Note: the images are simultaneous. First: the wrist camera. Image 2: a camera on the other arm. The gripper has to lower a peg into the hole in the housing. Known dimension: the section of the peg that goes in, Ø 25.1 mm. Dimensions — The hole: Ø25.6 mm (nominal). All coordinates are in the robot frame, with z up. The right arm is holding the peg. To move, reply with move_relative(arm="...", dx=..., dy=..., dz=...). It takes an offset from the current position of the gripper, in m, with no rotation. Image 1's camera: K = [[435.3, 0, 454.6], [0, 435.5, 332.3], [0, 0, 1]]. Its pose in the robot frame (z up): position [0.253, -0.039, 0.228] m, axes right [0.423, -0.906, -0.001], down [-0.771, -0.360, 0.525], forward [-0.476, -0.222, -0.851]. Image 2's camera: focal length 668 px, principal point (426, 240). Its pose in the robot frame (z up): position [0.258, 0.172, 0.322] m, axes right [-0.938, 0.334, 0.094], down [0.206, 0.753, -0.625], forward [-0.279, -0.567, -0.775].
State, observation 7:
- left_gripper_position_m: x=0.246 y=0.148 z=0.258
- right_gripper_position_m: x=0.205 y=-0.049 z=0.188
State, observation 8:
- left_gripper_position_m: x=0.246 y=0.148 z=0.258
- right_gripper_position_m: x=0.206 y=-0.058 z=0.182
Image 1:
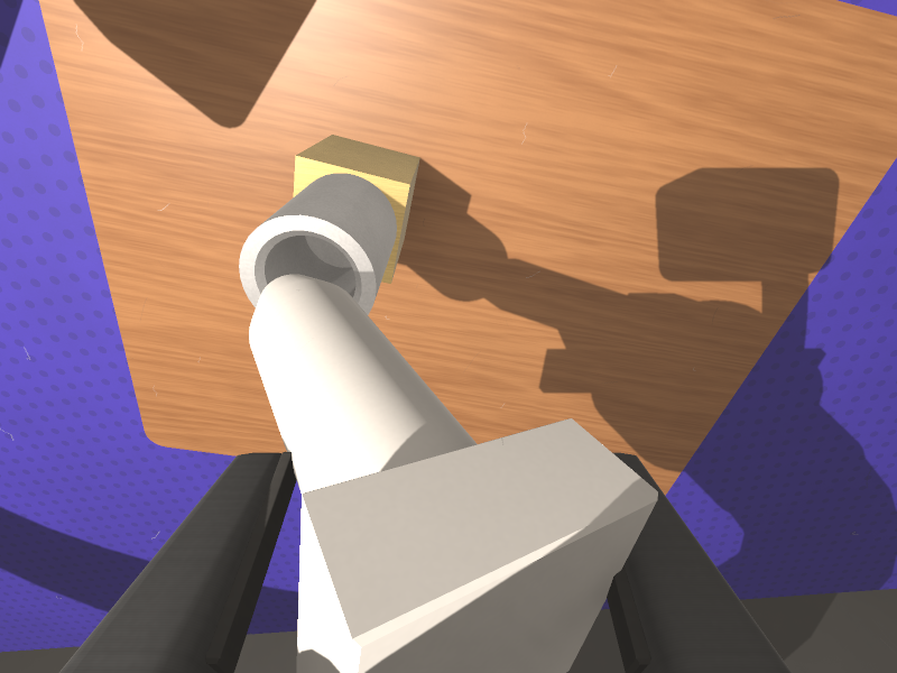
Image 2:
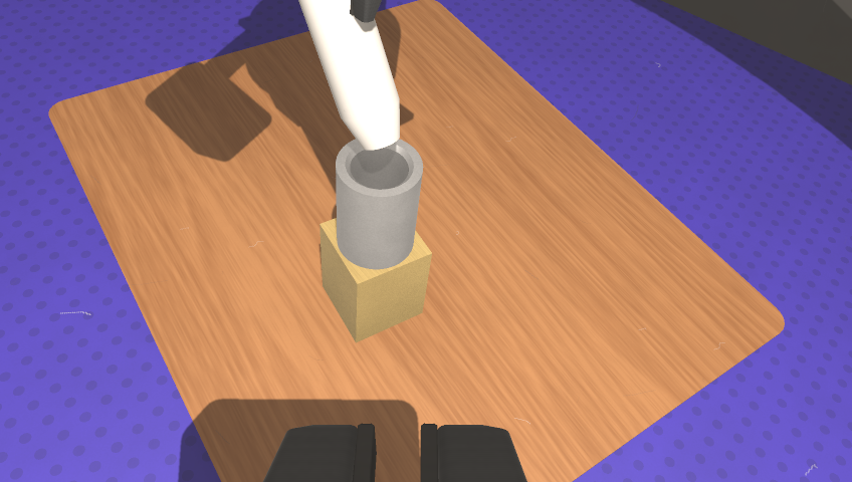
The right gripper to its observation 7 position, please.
move_relative(arm="right", dx=-0.001, dy=0.009, dz=0.006)

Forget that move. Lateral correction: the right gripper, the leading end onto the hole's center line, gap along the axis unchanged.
move_relative(arm="right", dx=0.000, dy=0.000, dz=0.000)
